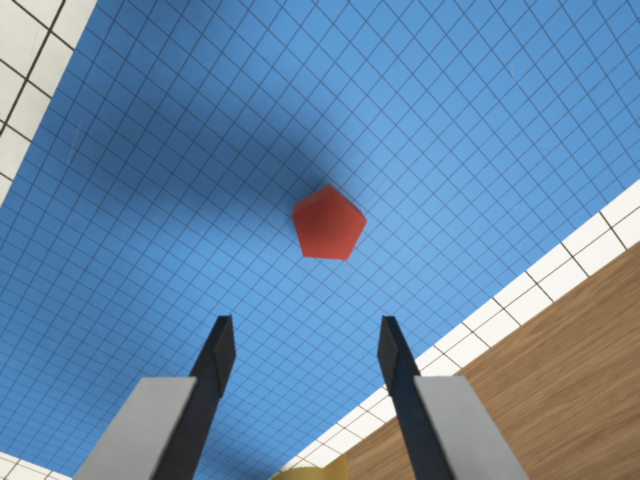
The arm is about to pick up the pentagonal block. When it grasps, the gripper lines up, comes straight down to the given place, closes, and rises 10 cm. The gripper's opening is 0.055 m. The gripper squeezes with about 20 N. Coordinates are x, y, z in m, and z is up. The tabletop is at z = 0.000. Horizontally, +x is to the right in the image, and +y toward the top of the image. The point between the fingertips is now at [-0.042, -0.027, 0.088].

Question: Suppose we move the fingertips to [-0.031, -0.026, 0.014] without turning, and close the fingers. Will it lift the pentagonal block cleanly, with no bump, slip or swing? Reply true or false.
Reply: true
